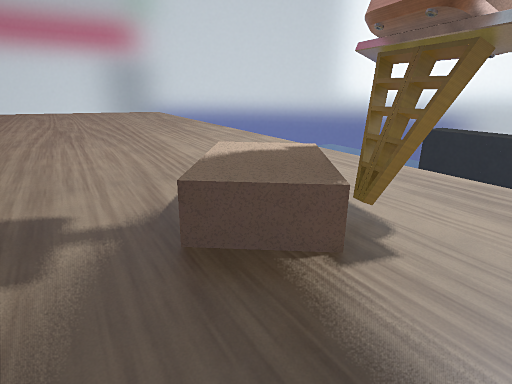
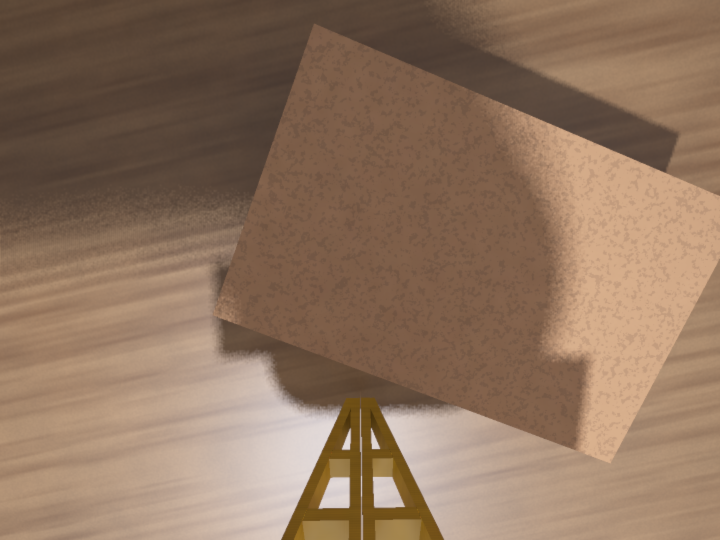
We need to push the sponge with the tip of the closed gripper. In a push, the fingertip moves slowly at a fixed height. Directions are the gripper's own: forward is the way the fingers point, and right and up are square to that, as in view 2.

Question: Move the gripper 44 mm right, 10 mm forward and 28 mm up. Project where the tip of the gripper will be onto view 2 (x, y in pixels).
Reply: (506, 311)

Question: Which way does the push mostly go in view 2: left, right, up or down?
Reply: right

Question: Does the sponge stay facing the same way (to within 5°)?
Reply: No.
